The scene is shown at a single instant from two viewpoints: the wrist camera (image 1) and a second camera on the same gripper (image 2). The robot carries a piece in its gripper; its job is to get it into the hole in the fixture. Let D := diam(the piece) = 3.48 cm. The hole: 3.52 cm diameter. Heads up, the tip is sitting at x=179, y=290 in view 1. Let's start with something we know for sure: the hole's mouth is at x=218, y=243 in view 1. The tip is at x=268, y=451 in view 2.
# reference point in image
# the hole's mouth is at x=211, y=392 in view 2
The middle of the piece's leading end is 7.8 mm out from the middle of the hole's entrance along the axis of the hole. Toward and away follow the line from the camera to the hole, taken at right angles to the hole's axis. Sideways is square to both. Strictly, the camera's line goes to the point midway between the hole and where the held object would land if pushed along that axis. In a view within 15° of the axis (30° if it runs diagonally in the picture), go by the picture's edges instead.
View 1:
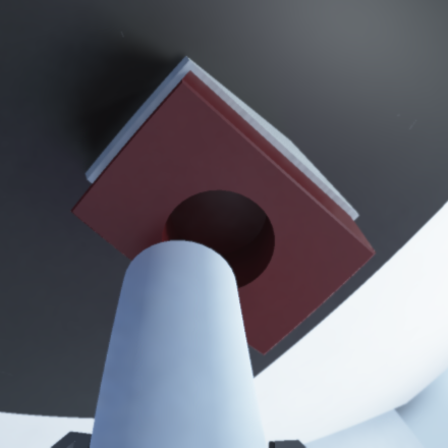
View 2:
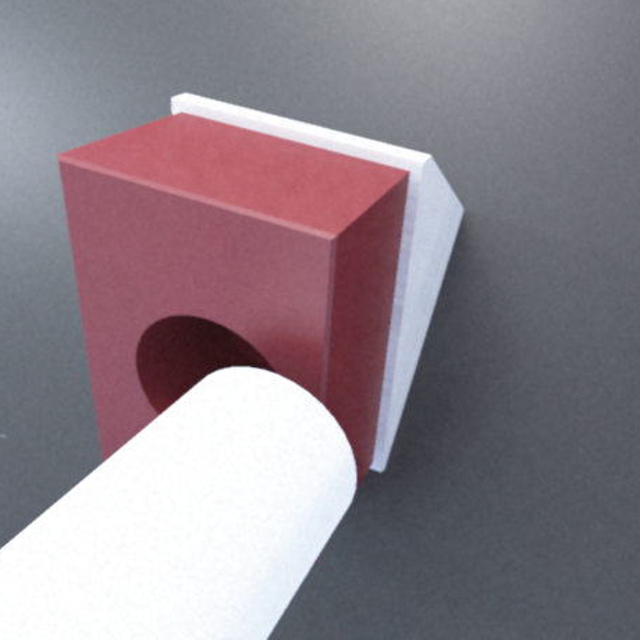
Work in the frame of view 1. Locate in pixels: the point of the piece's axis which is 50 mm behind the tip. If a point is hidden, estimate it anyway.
x=178, y=412
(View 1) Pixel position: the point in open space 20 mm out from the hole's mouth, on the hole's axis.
x=218, y=275
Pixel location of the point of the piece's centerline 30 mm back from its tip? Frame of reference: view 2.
x=146, y=592
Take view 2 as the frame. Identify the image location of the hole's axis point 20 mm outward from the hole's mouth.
x=137, y=465
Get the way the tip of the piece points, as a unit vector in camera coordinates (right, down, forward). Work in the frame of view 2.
[0.31, -0.35, 0.89]
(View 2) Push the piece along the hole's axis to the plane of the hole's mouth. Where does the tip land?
x=290, y=423
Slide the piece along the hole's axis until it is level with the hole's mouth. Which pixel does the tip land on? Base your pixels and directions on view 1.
x=181, y=278
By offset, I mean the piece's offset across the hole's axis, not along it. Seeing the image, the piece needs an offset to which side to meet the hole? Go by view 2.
The left
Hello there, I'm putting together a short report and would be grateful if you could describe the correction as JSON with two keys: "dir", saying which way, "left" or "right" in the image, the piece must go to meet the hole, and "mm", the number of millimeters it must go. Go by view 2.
{"dir": "left", "mm": 15.3}
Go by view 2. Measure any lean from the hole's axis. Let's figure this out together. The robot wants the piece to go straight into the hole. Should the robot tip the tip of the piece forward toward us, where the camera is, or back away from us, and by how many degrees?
Forward toward us, 2 degrees.
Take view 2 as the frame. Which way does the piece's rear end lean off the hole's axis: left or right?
Left
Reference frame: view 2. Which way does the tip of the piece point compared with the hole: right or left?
Right
